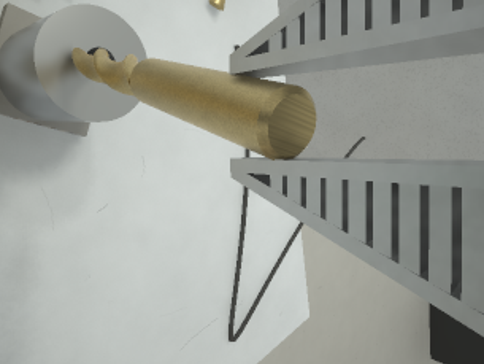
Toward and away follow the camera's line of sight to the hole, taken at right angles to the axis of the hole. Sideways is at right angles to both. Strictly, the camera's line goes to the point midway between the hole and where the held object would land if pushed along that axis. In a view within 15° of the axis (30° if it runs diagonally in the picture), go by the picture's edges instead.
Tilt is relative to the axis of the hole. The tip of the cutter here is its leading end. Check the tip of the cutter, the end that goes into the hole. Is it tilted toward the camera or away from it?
Away from it

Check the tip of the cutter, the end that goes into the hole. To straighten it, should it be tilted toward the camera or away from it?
Toward the camera

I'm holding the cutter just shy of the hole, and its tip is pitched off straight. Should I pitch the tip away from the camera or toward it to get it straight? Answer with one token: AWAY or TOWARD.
TOWARD

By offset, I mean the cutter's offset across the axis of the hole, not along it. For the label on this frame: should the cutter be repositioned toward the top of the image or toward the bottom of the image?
Bottom

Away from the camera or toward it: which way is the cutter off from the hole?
toward

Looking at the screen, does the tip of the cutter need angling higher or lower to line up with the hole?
Lower

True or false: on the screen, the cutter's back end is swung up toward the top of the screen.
False

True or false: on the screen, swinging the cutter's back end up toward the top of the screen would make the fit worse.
False
